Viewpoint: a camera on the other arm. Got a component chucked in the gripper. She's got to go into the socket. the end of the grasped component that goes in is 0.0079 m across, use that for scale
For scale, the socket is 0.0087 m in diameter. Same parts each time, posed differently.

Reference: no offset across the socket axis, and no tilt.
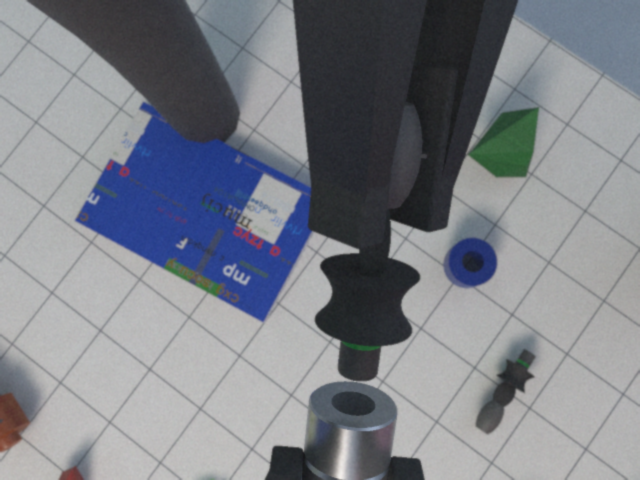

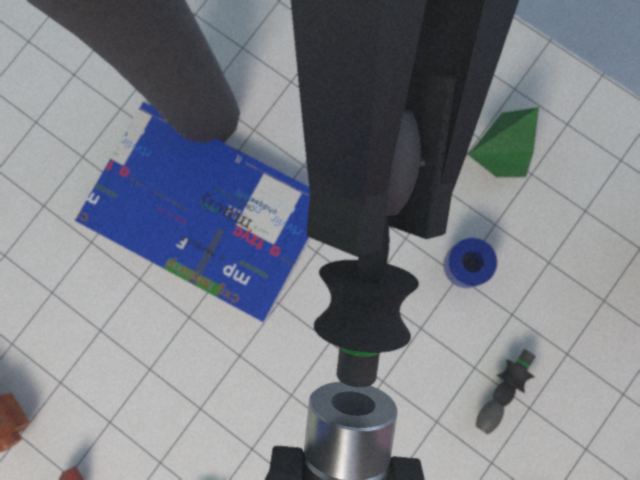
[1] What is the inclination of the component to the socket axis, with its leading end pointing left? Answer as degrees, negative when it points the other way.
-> 0
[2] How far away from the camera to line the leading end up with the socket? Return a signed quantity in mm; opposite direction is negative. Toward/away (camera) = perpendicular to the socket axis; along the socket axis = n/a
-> -0.1
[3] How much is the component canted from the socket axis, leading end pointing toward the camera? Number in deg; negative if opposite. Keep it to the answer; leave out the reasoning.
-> 0
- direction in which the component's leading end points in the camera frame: [-0.09, 0.95, 0.31]
